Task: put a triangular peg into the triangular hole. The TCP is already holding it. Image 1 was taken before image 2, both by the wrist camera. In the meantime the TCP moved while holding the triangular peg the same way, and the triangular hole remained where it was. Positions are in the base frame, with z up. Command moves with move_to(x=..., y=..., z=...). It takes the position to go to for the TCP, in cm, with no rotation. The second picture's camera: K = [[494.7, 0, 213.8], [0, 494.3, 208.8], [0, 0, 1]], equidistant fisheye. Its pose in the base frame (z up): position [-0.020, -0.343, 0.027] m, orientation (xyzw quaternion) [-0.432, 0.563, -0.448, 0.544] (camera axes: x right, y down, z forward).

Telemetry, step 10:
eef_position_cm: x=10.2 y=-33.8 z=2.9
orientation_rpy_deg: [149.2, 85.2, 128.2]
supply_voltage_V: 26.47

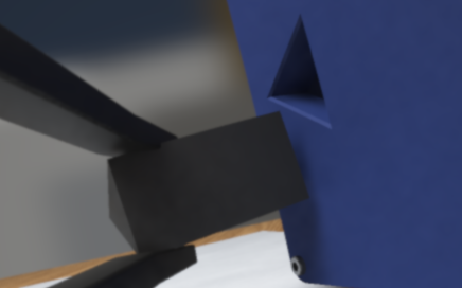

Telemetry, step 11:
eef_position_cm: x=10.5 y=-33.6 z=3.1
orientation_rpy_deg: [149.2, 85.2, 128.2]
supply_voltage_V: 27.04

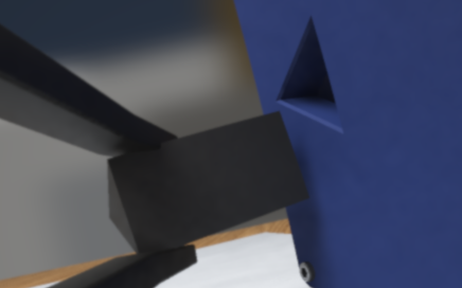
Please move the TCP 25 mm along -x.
move_to(x=8.0, y=-33.6, z=3.1)
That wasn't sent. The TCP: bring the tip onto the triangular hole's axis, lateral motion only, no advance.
move_to(x=9.2, y=-34.1, z=4.8)
